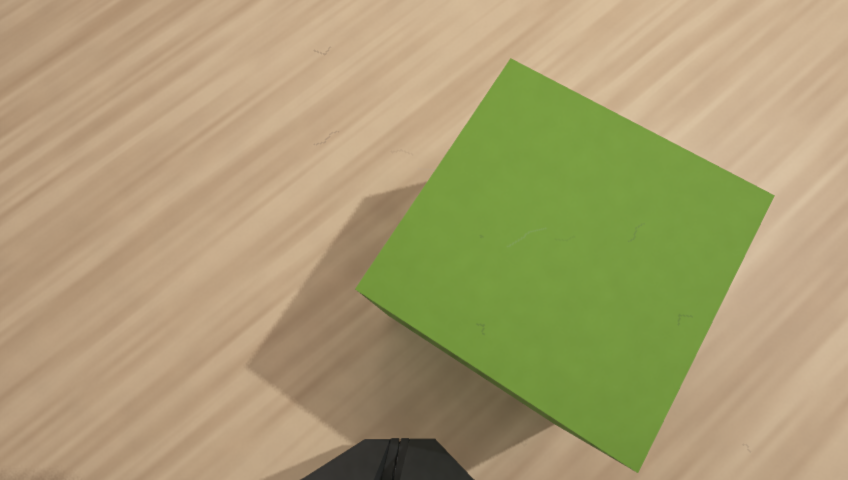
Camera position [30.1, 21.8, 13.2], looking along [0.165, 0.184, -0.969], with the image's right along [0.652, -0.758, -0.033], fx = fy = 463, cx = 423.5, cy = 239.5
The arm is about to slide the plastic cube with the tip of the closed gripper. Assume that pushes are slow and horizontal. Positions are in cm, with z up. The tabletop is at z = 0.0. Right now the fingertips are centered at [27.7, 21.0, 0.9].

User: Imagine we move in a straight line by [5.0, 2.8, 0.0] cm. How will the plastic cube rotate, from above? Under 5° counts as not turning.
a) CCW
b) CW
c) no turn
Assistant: b
